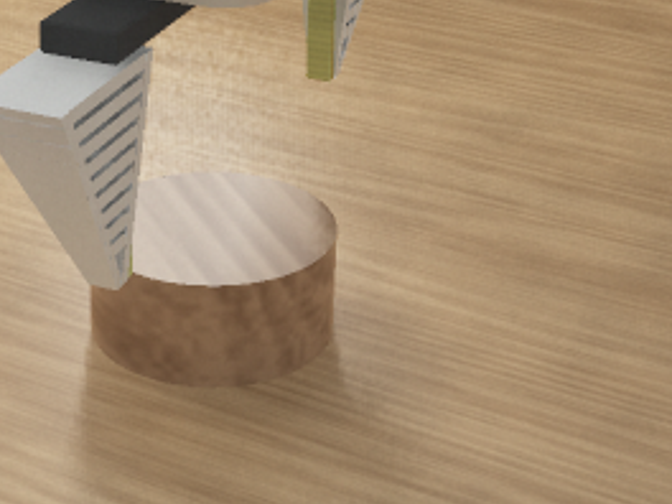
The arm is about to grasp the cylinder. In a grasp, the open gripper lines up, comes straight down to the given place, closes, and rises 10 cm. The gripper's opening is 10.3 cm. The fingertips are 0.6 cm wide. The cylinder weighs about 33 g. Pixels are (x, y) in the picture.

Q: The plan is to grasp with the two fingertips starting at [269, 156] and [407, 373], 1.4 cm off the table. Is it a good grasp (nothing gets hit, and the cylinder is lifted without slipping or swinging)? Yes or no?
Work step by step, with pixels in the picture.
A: Way in: clear.
The fingers overlap it by 1.0 cm from their tips.
They only catch its edge, so the first finger pushes it aside.
Answer: No
